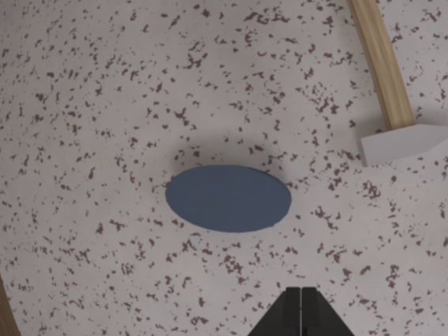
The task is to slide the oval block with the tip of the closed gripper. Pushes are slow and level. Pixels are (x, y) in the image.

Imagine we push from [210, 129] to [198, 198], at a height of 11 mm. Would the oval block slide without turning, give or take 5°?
No
